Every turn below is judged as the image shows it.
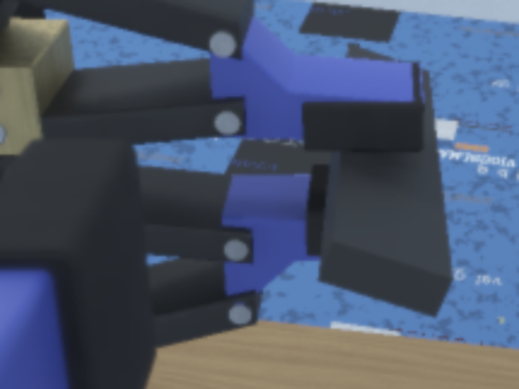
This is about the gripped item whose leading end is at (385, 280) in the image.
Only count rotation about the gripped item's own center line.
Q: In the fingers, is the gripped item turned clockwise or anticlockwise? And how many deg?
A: 19° clockwise
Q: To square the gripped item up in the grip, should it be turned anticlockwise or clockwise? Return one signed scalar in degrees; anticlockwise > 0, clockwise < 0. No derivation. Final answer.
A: +19
